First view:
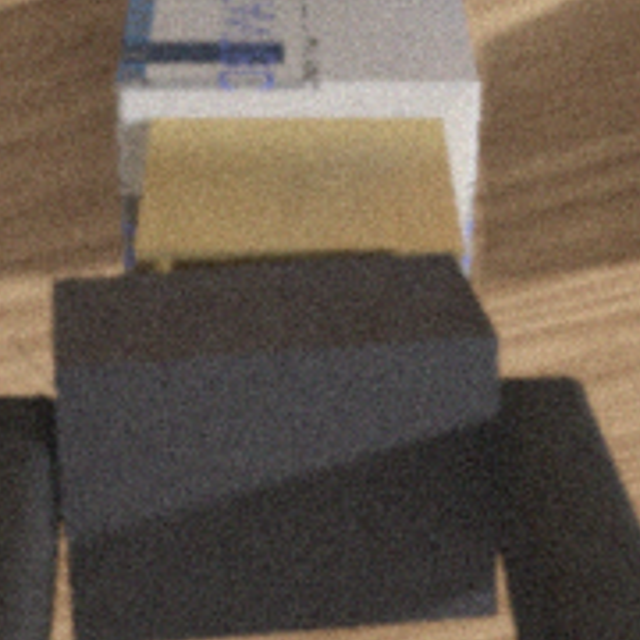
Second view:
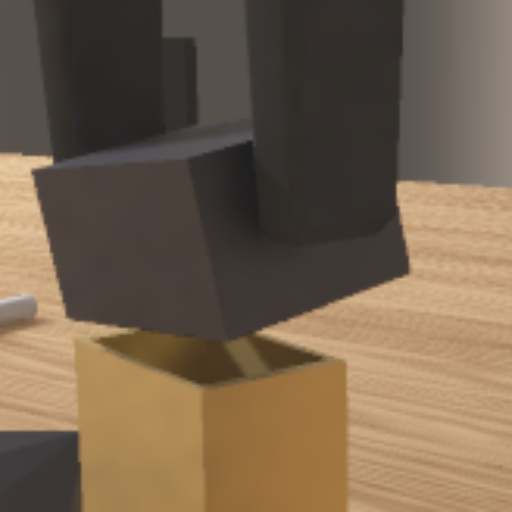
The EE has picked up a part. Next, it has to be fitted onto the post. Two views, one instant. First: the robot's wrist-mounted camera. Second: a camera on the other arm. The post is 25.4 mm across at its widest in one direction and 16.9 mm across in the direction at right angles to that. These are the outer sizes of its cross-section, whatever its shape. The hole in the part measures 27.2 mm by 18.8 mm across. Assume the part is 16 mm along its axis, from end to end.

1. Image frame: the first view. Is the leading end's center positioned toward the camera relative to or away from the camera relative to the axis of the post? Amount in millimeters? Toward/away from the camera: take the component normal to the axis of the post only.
1 mm away

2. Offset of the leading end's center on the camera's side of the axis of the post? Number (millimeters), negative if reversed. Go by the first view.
-1

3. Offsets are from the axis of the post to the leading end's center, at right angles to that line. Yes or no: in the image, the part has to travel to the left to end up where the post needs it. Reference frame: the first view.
No

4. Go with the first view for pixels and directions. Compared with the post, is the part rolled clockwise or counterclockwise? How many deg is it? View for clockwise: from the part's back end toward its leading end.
1° counterclockwise

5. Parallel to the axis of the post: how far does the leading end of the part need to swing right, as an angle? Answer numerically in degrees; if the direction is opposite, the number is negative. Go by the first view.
6

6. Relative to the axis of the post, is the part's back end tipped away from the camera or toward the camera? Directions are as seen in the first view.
toward
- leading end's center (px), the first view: (258, 395)
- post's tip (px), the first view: (299, 342)
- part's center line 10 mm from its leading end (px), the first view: (272, 454)
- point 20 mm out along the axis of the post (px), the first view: (302, 494)
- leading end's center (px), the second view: (230, 299)
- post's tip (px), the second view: (203, 349)
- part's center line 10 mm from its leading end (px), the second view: (208, 202)
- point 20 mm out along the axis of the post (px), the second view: (197, 154)
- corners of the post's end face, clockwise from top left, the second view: (73, 338), (206, 315), (346, 360), (201, 391)
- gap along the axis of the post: 6 mm
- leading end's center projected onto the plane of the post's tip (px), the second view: (231, 353)
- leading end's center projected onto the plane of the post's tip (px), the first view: (259, 356)
